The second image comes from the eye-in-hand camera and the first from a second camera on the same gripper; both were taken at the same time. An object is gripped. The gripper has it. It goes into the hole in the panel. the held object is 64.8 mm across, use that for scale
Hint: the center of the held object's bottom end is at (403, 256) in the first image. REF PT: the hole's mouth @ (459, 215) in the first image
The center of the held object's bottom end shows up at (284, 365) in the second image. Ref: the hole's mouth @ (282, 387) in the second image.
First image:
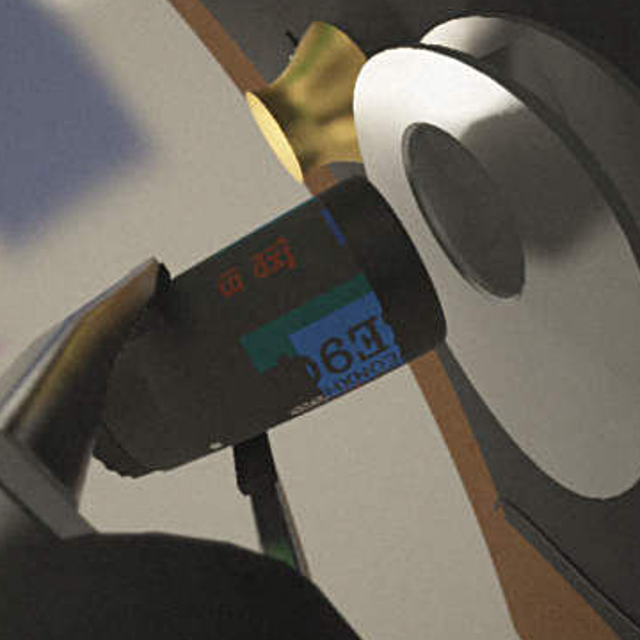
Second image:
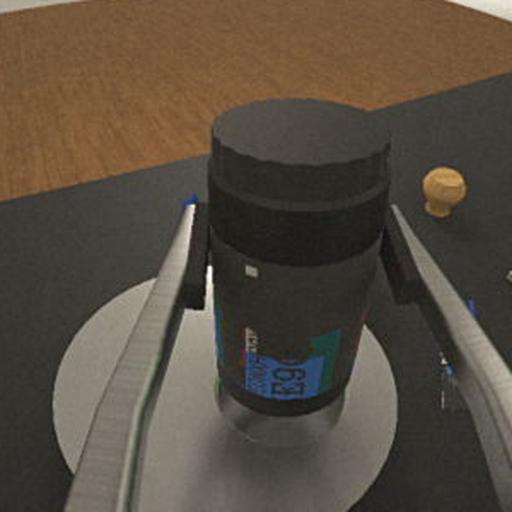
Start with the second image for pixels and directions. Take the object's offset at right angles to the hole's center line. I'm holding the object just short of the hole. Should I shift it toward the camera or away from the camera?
I should shift it away from the camera.
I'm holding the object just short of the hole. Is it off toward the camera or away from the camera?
It's off toward the camera.
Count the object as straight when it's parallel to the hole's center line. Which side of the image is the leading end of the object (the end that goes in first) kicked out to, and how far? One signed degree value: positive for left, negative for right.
-3°
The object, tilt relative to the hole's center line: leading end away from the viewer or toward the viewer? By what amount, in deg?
Toward, 7°
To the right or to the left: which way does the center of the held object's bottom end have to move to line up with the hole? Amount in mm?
Right, 1.3 mm
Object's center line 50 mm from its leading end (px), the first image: (278, 323)
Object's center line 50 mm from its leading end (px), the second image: (291, 292)
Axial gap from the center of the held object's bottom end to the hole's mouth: 26.3 mm
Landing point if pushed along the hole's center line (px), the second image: (280, 389)
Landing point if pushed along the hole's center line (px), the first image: (462, 220)
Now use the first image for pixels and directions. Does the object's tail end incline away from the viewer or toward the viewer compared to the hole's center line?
Away
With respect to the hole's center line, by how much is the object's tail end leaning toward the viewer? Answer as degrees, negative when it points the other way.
-7
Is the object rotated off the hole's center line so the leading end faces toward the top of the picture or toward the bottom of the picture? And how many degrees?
Down, 2°
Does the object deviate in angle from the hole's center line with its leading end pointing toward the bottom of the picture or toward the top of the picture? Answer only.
Down
